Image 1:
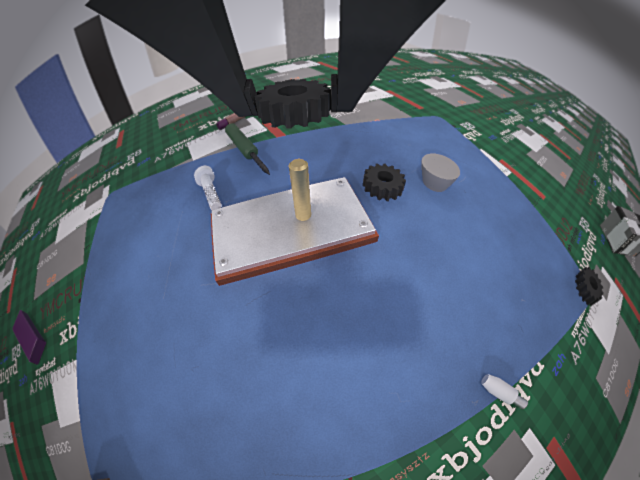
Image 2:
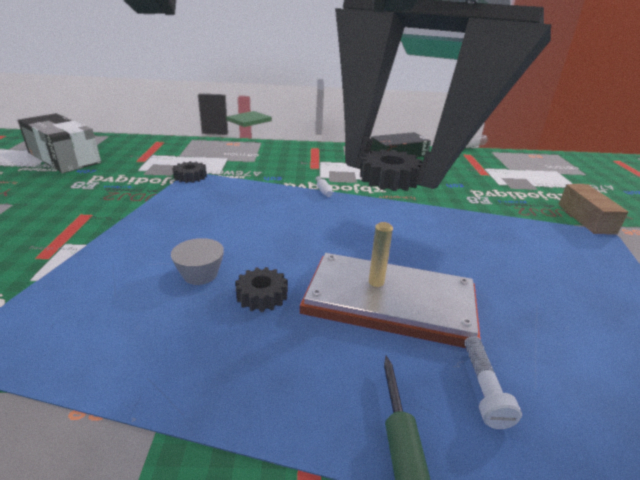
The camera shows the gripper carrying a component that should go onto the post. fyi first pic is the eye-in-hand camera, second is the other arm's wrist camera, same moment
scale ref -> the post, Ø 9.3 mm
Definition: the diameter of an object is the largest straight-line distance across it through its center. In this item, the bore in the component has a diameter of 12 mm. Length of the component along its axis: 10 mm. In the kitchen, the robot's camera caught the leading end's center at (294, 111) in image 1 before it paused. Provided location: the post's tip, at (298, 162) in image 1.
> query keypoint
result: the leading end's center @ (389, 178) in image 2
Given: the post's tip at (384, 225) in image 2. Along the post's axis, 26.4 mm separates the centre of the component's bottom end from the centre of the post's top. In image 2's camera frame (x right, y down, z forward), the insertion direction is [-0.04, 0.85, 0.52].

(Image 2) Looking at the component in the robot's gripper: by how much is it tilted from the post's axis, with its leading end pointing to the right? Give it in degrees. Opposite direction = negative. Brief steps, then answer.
Leading end at (389, 178)
10 mm back along its center line: (392, 159)
If it were straight, that would be at (392, 159)
The difference has a component of 0.0 px to the right
At about 2.12 px/mm, that's 0.0 / 2.12 = 0.0 mm
Its upper end leans asin(0.0 / 10) = 0° that way
Answer: 0
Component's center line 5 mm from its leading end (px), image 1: (293, 100)
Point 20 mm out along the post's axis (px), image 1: (294, 126)
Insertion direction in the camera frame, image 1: [0.02, 0.58, 0.81]
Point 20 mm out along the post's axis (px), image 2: (389, 190)
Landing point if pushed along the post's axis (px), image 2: (383, 225)
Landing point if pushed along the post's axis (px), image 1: (298, 161)

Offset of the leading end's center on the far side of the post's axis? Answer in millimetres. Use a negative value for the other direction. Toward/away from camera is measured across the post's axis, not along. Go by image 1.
+1.2
